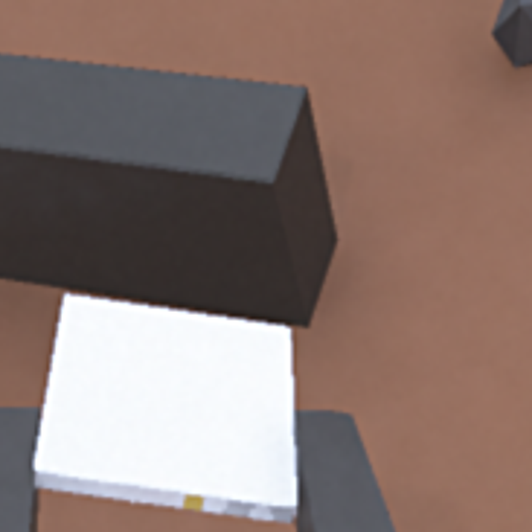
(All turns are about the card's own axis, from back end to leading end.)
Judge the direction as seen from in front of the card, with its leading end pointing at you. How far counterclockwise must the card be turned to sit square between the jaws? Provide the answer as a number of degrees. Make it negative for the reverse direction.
-7
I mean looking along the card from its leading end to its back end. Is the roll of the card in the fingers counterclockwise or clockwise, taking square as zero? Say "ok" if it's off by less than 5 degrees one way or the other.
Counterclockwise
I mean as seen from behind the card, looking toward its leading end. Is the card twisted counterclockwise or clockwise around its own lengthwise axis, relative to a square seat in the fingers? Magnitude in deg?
Clockwise, 7 degrees
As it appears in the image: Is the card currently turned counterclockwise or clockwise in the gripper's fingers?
Clockwise
